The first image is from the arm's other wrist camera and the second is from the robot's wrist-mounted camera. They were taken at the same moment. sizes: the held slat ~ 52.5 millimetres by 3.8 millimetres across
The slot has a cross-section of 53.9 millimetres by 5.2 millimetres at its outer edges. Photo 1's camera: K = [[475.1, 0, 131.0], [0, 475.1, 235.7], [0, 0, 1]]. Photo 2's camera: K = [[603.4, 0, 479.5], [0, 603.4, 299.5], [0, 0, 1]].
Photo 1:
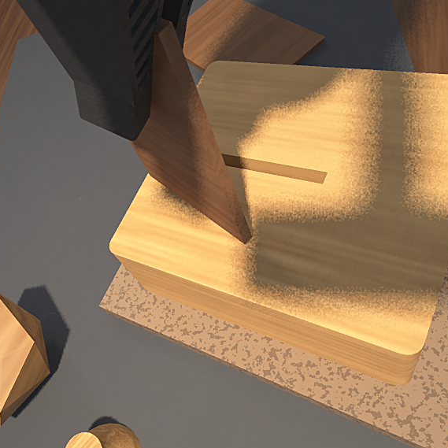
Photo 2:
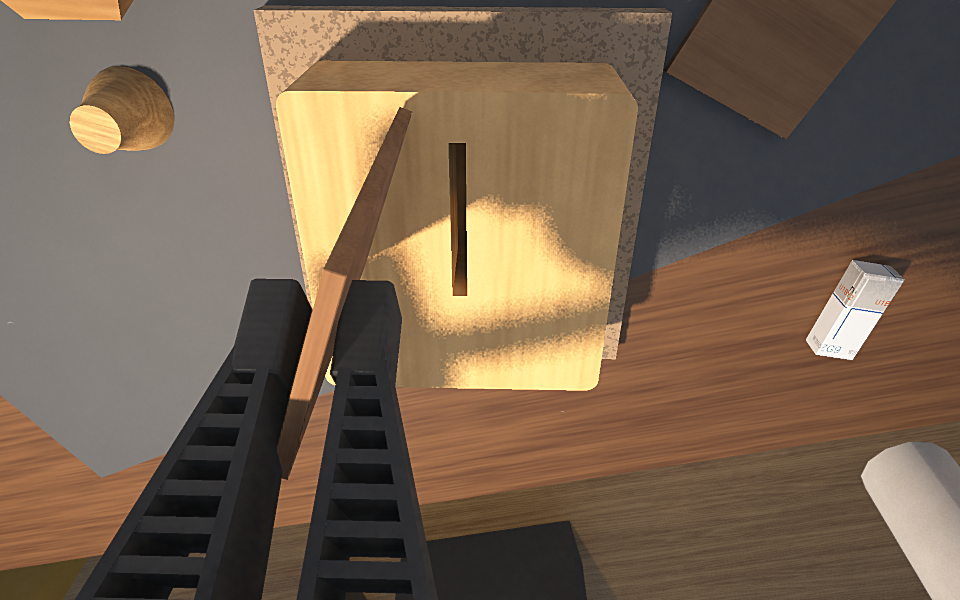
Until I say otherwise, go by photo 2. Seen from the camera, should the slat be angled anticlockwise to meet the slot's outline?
Yes
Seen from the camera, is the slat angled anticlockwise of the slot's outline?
No
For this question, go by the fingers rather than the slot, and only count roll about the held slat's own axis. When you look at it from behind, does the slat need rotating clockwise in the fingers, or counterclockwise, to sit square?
counterclockwise
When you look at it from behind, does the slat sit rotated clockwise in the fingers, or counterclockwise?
clockwise
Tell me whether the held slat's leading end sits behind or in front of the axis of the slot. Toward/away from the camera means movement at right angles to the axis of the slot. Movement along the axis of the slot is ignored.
in front
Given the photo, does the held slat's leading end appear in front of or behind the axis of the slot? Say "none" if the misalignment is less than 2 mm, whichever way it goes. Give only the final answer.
in front
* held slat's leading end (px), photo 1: (196, 203)
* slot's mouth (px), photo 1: (253, 164)
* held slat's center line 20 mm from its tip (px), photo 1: (181, 173)
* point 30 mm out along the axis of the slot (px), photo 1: (237, 111)
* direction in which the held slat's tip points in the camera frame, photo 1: [0.38, 0.48, 0.79]
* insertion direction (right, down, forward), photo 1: [0.38, 0.48, 0.79]
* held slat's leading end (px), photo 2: (381, 190)
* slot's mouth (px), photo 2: (458, 225)
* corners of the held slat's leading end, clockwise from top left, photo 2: (399, 106), (412, 111), (366, 261), (355, 258)
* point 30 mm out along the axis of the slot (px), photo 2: (452, 274)
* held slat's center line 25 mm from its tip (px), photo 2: (367, 227)
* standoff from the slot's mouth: 0.0024 m
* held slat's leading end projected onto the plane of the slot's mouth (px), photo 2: (383, 186)
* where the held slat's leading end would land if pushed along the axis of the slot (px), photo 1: (198, 207)
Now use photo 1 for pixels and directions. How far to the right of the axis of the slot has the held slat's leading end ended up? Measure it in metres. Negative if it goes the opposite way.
-0.0248
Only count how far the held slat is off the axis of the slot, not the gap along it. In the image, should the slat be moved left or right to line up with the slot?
Right
